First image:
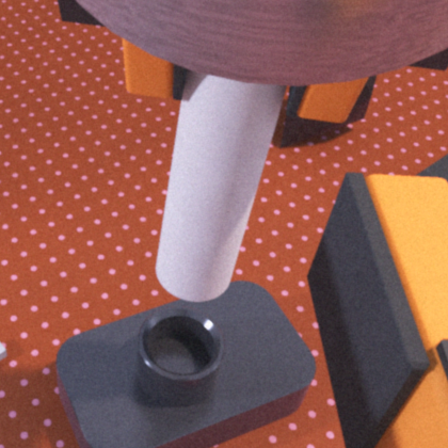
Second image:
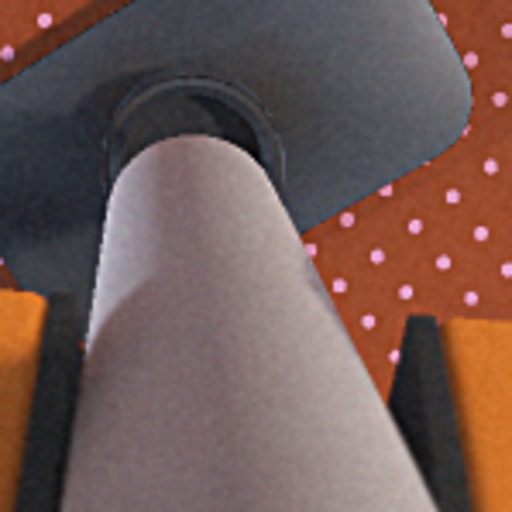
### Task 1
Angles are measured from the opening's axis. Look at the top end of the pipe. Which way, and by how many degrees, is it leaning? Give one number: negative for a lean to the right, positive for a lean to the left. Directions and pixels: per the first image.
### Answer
-2°
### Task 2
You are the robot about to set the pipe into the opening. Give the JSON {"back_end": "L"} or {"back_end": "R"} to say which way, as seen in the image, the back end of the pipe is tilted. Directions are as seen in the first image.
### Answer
{"back_end": "R"}
